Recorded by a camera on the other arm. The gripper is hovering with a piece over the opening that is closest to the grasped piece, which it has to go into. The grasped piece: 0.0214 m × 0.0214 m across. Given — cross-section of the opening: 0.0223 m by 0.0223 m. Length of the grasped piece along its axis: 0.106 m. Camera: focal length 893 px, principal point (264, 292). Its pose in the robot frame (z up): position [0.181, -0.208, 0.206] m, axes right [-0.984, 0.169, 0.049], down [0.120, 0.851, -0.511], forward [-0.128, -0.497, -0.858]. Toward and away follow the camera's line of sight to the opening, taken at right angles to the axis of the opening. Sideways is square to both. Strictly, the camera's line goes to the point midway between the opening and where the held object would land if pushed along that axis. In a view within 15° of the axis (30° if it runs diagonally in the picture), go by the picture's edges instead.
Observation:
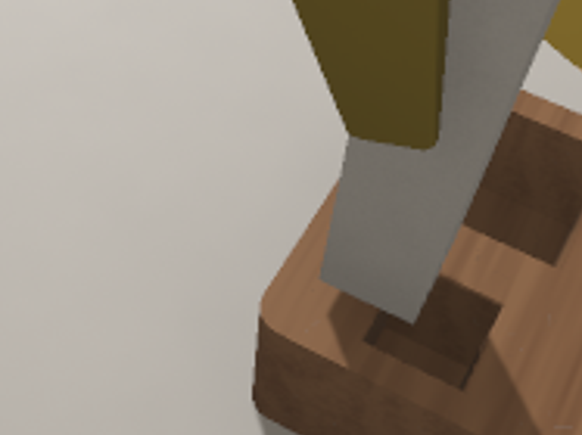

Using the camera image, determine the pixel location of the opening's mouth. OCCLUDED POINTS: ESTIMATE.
(434, 322)

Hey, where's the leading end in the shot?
(385, 265)

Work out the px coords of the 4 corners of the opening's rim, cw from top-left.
(407, 260), (503, 305), (463, 389), (363, 339)

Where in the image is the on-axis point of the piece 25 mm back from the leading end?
(407, 197)

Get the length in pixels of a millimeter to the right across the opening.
4.9

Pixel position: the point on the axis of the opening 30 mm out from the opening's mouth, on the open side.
(469, 242)

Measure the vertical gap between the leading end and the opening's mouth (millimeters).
3.1

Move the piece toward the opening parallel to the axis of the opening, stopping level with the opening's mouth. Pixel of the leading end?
(383, 273)

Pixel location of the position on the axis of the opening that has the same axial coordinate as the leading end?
(437, 315)

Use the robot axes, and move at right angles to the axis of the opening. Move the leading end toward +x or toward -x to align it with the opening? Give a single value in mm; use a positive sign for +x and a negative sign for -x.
-7.8

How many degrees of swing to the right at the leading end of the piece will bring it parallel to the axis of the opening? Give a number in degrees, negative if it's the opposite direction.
+1

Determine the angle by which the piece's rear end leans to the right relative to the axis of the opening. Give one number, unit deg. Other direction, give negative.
+1

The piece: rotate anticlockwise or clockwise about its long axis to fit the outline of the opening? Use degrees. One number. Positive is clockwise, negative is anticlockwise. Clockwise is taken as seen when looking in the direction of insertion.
+2

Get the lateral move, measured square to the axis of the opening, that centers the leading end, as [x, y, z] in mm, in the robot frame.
[-7.8, 13.3, 0.0]

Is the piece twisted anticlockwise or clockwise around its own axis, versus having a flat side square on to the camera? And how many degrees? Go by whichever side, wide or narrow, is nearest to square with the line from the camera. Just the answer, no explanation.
8 degrees clockwise

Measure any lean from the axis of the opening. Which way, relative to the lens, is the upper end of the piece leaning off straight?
Toward the lens

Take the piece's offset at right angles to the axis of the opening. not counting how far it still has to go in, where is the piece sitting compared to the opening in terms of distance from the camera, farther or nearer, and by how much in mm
farther, 7.3 mm

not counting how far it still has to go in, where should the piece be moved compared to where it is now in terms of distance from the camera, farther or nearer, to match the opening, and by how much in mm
nearer, 7.3 mm

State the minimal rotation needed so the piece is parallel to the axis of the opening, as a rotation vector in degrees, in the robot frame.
[2, 0, 0]
